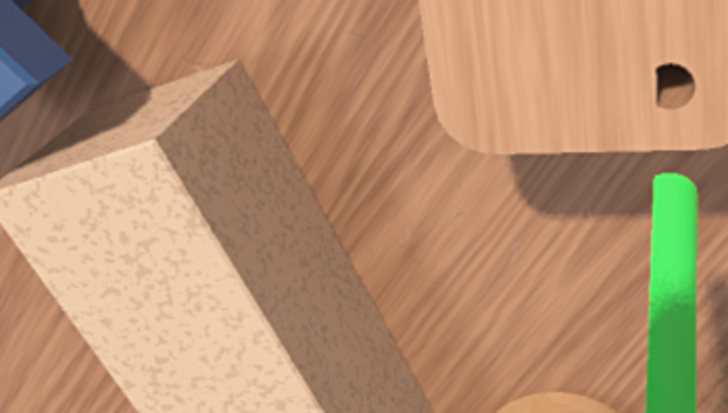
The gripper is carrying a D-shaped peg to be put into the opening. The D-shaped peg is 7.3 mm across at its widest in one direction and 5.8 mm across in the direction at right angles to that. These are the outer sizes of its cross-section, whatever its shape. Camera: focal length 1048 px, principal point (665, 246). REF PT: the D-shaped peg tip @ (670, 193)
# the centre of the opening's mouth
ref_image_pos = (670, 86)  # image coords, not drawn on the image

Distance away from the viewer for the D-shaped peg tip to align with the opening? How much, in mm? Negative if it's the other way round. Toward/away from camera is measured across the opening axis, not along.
-4.3
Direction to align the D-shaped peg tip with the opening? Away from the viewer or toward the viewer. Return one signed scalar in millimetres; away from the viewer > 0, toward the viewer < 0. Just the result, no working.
-4.3
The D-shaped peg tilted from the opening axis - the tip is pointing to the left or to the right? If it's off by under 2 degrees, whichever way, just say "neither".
neither
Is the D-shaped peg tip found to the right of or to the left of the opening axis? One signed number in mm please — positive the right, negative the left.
-0.2
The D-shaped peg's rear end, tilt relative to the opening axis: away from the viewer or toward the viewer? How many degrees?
Away, 18 degrees
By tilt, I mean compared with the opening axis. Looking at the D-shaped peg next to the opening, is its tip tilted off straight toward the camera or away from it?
Its tip is tilted off toward the camera.
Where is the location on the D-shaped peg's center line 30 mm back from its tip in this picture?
(665, 374)
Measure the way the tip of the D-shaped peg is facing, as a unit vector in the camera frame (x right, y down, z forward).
[0.02, -0.74, 0.68]
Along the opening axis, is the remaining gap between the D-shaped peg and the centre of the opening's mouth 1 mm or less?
No
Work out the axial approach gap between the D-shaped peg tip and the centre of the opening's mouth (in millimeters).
28.8 mm
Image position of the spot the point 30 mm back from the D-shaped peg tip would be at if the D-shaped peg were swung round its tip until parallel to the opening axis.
(671, 315)
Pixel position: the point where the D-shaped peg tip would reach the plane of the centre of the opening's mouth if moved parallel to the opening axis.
(669, 112)
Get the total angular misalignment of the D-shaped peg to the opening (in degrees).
18 degrees
